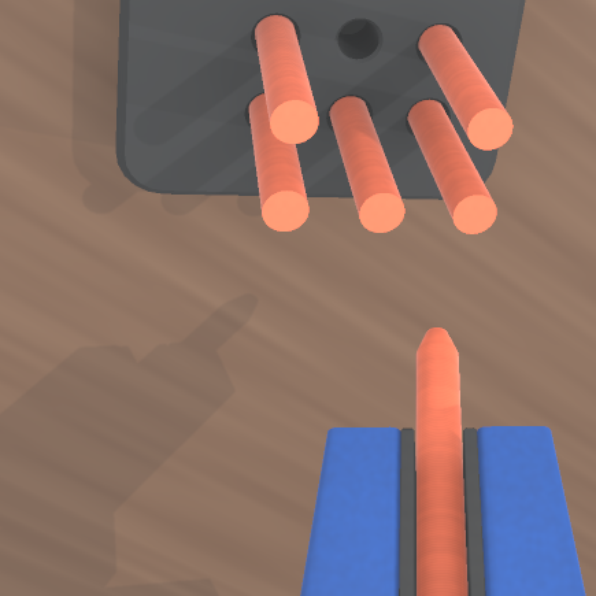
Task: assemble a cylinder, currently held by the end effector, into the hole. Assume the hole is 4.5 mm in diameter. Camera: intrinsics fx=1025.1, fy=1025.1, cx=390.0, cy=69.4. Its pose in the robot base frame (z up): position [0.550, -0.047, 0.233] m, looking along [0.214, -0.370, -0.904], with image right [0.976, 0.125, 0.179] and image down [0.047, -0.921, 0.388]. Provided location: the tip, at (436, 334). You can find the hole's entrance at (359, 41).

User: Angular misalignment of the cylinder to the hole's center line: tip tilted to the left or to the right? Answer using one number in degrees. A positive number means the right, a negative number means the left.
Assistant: +15

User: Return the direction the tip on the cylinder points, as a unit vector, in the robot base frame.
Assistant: [0.16, 0.29, -0.94]

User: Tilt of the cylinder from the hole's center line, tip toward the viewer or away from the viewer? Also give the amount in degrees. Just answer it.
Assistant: 12° toward

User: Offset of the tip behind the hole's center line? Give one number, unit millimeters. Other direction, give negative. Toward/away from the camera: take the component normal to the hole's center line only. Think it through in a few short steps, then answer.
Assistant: Tip at (436, 334), hole at (359, 41)
Gap along the axis ≈ 18.1 mm
Pushed straight in, it lands at (402, 237)
Its miss has a component of 198.5 px away from the viewer
Scale that way ≈ 7.89 px/mm
Offset = 198.5 / 7.89 = 25.2 mm
So: +25.2

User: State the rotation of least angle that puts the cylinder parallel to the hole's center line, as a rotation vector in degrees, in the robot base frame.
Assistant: [-17, 9, 0]

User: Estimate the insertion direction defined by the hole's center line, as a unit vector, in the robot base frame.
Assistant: [0.00, 0.00, -1.00]

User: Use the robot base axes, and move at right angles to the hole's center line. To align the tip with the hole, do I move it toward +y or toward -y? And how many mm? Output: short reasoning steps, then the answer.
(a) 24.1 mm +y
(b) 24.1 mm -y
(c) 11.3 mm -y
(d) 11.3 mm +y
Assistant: Move to the right ≈ 3.2 mm, along [0.90, 0.43, 0.00]
Move away from the viewer ≈ -25.2 mm, along [0.43, -0.90, 0.00]
y: 3.2 × 0.43 + -25.2 × -0.9 = 24.1 mm
So: a

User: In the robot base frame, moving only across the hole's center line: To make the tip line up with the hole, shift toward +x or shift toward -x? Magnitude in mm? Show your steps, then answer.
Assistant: Move to the right ≈ 3.2 mm, along [0.90, 0.43, 0.00]
Move away from the viewer ≈ -25.2 mm, along [0.43, -0.90, 0.00]
x: 3.2 × 0.9 + -25.2 × 0.43 = -8.0 mm
So: 8.0 mm -x

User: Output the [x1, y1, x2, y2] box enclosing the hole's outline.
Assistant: [338, 21, 379, 60]

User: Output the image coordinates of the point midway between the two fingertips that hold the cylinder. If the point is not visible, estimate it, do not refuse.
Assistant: (439, 459)

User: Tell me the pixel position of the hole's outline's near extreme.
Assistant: (352, 22)

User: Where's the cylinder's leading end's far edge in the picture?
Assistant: (439, 340)

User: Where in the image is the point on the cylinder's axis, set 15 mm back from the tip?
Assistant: (439, 473)

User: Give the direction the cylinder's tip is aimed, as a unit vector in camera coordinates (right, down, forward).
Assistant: [0.02, -0.63, 0.78]

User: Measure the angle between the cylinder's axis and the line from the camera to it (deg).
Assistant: 53

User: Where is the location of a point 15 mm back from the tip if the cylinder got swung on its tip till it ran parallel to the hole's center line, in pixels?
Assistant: (474, 441)

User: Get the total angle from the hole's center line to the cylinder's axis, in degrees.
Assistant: 19
